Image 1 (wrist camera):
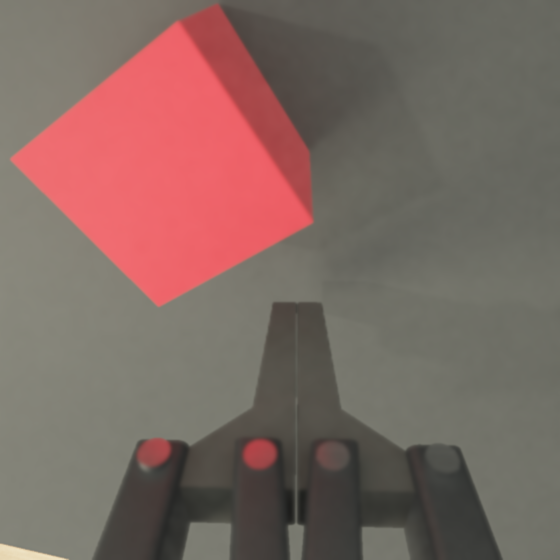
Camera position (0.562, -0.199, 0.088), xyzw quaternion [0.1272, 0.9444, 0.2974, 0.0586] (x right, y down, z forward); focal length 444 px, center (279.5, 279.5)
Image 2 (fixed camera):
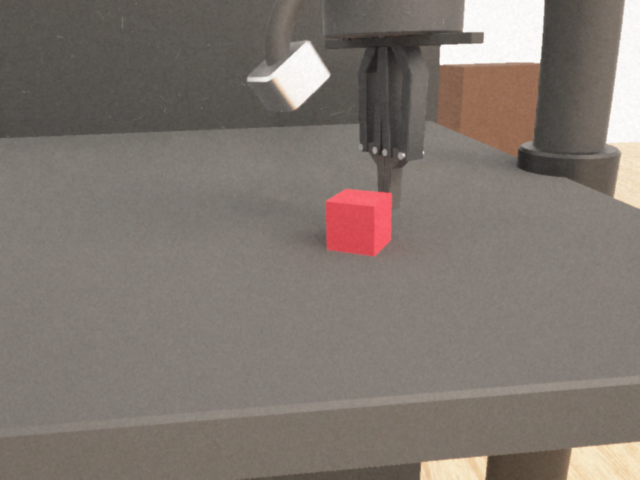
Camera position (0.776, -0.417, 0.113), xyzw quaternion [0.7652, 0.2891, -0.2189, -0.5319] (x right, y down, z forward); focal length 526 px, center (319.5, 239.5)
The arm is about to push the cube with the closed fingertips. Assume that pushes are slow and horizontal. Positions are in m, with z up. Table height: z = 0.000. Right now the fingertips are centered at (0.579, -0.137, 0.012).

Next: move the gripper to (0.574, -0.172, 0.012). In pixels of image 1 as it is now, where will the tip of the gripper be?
(275, 164)

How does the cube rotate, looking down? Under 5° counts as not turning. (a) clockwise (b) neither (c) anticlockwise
c

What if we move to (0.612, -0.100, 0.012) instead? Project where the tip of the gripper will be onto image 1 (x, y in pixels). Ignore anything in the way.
(217, 439)

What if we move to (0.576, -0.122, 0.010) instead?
(325, 356)

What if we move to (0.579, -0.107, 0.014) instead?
(326, 410)

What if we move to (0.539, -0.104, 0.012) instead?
(486, 389)
